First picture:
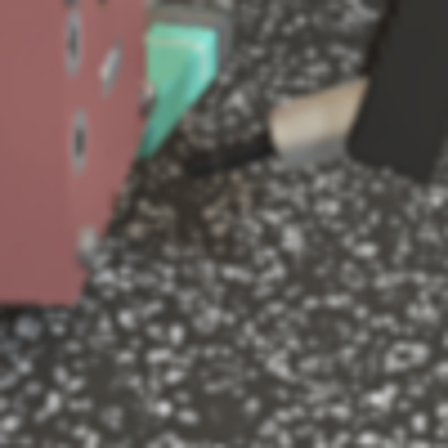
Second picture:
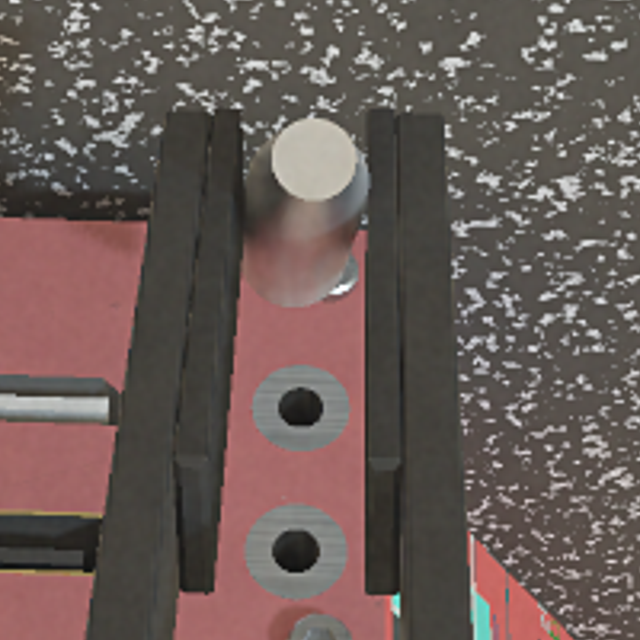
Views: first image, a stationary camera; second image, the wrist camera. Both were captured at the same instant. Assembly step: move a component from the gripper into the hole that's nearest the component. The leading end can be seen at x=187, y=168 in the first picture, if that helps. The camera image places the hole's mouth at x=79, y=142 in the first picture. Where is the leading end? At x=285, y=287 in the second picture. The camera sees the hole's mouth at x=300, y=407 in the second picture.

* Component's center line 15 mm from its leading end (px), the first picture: x=292, y=136
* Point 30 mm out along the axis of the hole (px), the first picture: x=310, y=151
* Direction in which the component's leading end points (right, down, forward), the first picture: [-0.92, 0.29, 0.28]
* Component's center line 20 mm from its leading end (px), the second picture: x=296, y=238
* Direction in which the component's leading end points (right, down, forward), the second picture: [-0.06, 0.30, 0.95]
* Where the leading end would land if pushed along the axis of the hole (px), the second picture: x=283, y=368
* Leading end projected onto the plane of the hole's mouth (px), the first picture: x=83, y=164
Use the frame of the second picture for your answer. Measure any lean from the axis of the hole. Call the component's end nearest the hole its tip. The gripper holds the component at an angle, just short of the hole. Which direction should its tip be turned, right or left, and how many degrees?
Right, 2 degrees
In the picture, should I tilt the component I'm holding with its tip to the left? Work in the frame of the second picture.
No
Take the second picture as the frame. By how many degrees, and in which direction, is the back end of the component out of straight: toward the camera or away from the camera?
22°, toward the camera
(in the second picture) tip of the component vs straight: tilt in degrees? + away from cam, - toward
+22°
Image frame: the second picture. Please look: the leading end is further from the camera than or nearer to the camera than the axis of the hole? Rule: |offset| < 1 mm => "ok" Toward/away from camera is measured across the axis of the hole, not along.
Further
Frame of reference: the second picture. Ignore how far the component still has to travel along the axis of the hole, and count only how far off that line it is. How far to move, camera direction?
4.0 mm toward the camera.
